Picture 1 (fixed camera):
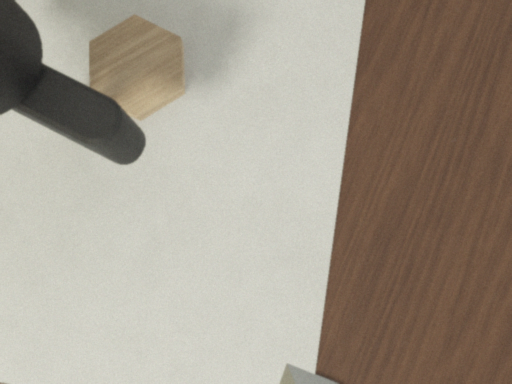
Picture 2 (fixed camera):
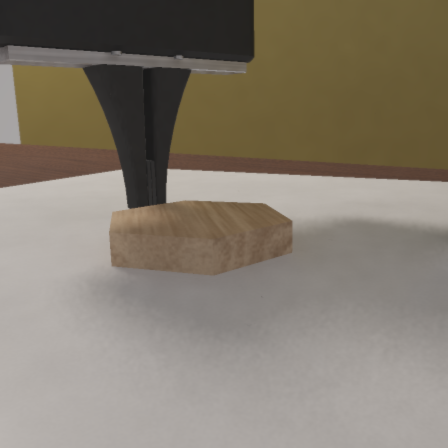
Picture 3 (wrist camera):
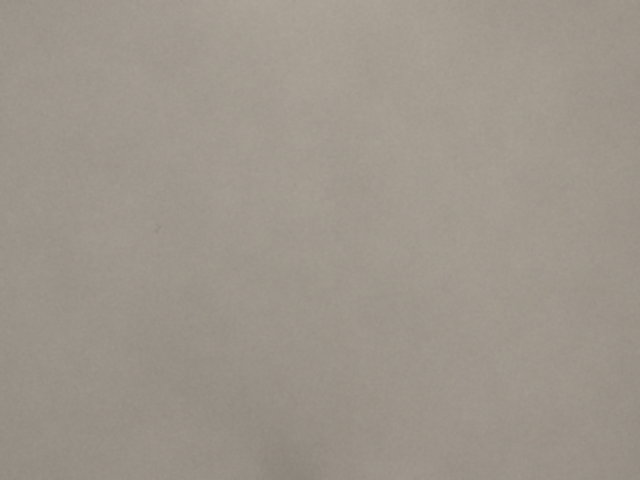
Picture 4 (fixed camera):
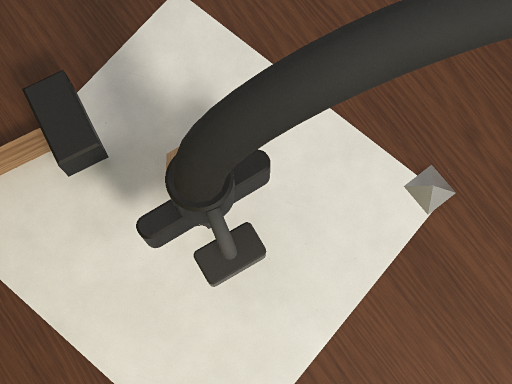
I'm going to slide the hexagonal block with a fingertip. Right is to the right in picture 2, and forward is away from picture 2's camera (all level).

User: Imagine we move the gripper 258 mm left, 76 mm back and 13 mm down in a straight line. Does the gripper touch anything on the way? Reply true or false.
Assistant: true
